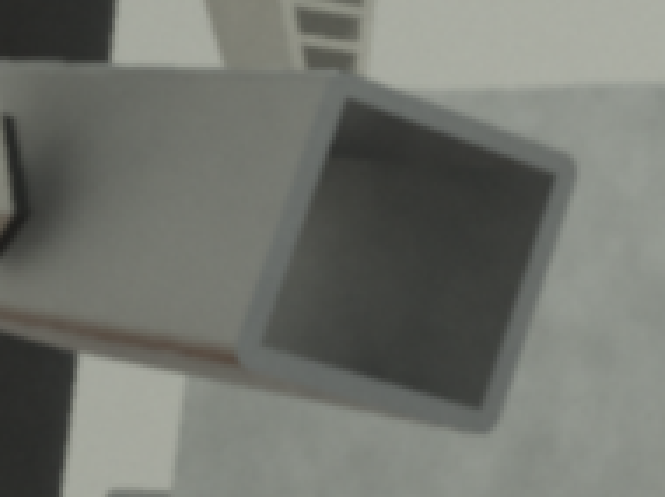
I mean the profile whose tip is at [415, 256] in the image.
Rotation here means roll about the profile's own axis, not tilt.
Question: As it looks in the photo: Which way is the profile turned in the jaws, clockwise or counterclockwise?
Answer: Clockwise
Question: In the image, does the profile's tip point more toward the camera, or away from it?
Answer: Toward
